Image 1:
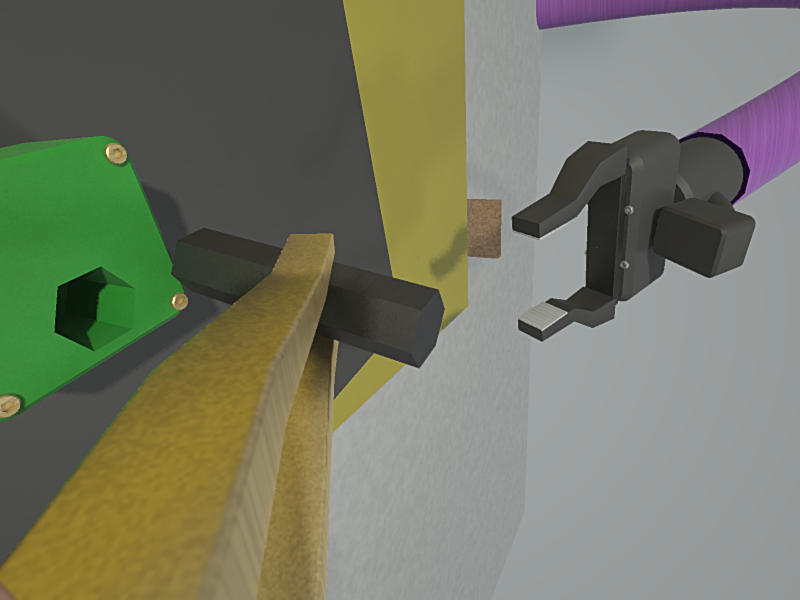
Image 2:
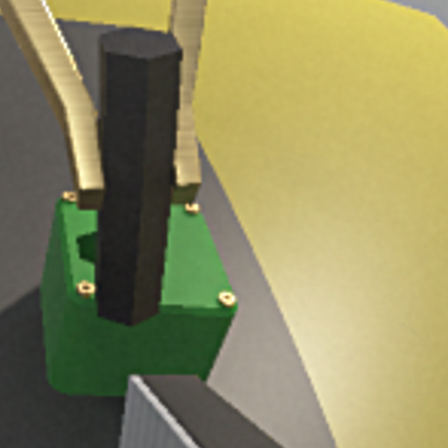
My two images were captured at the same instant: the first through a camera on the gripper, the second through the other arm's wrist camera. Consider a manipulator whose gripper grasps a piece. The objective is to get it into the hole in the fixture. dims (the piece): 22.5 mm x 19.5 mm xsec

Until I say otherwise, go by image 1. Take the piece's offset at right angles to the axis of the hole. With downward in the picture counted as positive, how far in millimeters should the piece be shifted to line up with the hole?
+20 mm

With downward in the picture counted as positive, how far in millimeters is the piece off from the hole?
-20 mm

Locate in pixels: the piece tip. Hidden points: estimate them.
(197, 259)

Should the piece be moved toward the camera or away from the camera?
toward the camera

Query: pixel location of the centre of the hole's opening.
(97, 309)

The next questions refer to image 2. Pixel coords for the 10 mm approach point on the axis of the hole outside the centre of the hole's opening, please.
(113, 227)

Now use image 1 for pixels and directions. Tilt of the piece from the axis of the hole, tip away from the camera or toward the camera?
toward

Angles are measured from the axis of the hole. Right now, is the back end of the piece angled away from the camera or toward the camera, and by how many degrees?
Away from the camera, 6 degrees

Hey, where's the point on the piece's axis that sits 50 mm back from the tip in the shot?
(317, 295)

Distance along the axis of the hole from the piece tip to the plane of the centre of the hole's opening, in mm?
5 mm

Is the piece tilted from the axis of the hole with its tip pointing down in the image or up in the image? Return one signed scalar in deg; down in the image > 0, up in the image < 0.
-7

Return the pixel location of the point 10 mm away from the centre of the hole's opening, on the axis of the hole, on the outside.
(117, 313)

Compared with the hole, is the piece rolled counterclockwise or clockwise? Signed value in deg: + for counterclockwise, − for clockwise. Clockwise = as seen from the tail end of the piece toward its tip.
0

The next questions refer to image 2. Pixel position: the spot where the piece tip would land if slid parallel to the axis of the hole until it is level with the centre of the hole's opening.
(123, 314)

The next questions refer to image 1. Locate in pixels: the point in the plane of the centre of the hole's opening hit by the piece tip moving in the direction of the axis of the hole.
(188, 258)

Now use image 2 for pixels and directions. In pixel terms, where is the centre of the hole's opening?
(107, 249)

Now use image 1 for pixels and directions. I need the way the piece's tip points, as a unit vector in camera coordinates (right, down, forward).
[-0.89, -0.25, 0.38]

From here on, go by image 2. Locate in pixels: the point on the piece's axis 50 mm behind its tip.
(135, 167)

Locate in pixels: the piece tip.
(126, 302)

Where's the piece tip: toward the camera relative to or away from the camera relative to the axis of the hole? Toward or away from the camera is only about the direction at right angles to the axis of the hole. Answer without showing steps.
toward

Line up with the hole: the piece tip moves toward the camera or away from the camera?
away

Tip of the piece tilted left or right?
Right

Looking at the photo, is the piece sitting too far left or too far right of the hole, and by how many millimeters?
Too far right, 11 mm

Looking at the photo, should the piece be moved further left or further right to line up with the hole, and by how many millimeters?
Further left, 11 mm
